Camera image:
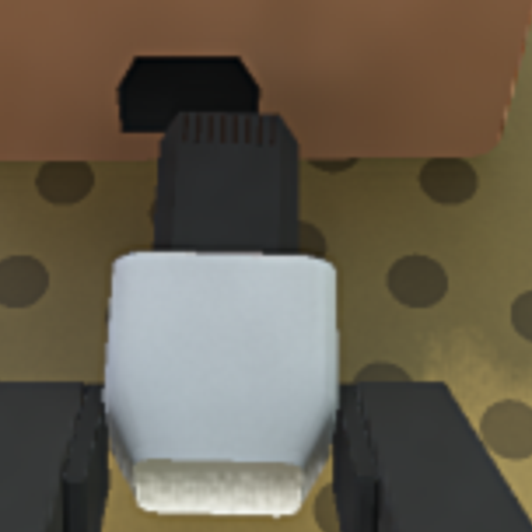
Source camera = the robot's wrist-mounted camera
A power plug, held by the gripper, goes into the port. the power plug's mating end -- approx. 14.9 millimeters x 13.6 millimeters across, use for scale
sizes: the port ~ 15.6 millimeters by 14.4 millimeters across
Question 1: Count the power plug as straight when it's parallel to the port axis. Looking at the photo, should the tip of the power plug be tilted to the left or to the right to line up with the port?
To the left.

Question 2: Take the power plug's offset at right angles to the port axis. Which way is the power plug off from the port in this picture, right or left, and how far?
Right, 4 mm

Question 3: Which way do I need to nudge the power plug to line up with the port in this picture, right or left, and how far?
Left, 4 mm

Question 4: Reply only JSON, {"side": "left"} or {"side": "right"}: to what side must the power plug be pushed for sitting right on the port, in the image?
{"side": "left"}
